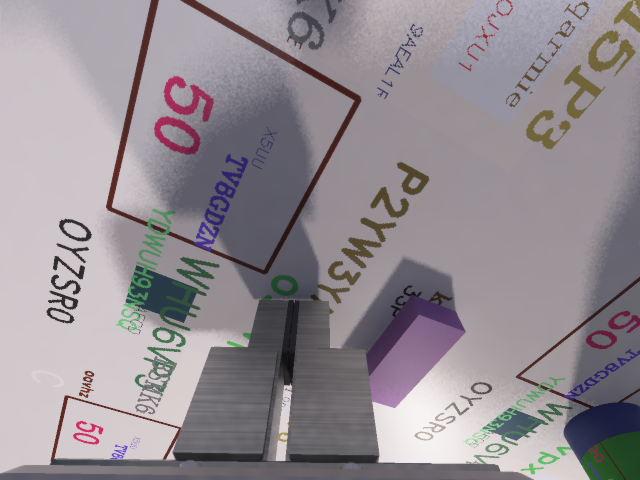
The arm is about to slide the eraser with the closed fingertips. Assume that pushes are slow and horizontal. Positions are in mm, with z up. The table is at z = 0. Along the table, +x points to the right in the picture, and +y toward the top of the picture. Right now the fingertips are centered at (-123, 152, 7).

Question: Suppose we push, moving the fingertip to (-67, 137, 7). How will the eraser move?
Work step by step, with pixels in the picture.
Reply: The push goes from (294, 316) to (427, 344).
In the picture, it goes mostly right.
The center of mass is at (402, 355).
The push's line passes above the center of mass.
Pushing right, above the center of mass, turns it clockwise.
Answer: It slides, and turns clockwise by about 55° (seen from above).
